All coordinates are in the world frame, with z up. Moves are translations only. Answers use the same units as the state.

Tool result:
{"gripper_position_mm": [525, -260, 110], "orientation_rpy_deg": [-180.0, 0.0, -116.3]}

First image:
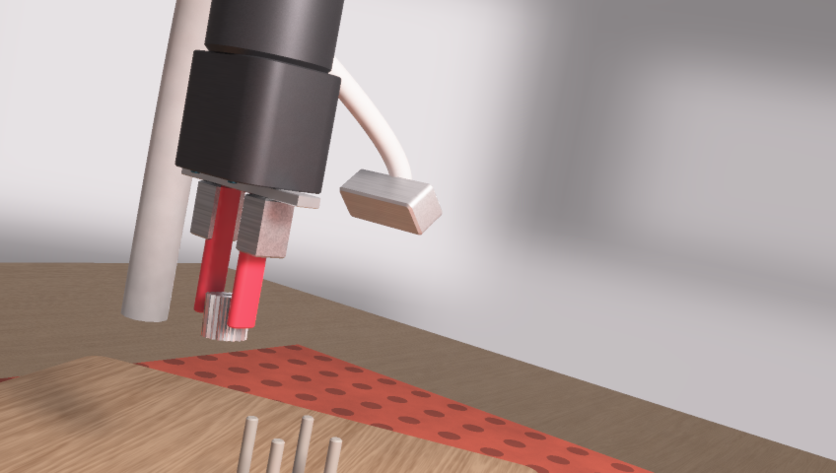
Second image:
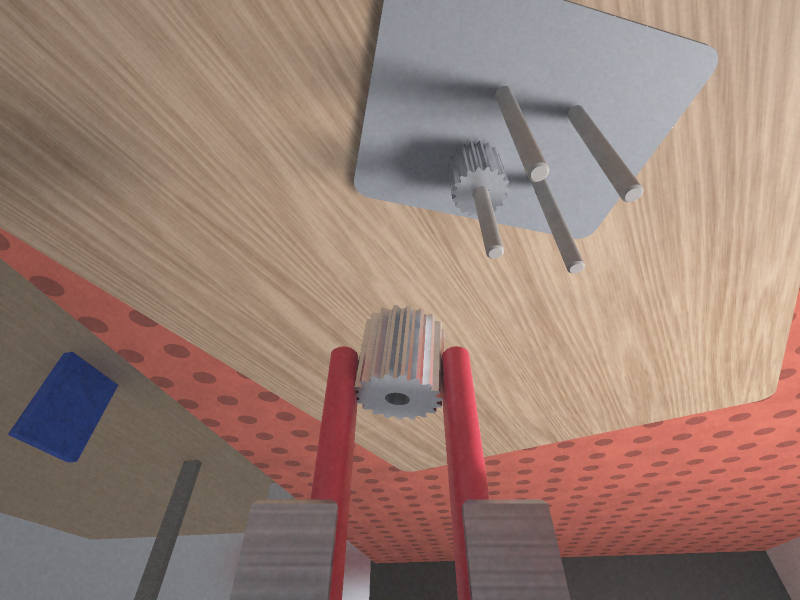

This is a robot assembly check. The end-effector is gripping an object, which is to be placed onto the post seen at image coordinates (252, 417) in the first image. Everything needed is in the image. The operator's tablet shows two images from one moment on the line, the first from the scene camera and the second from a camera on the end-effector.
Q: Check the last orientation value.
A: [-180.0, 0.0, -116.3]
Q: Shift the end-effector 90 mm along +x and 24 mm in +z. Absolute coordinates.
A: [615, -260, 134]
